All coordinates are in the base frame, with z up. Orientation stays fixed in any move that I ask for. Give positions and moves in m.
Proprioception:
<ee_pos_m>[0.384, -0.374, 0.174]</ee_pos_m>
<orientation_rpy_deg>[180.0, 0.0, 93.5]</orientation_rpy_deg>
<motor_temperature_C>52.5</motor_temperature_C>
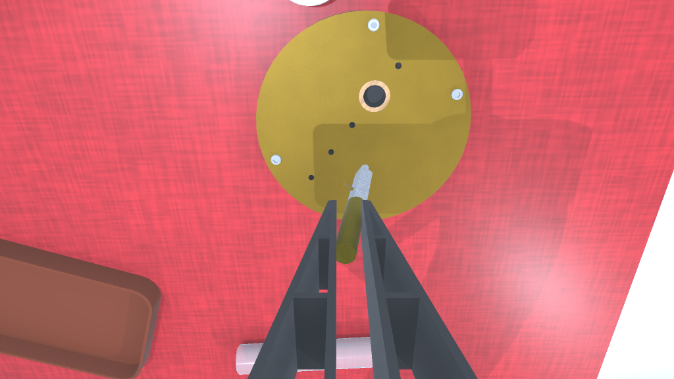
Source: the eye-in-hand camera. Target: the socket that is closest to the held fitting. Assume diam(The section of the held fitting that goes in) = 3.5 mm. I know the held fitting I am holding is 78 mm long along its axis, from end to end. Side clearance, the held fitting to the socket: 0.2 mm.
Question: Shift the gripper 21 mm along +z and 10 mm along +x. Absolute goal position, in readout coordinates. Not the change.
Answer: [0.394, -0.374, 0.195]
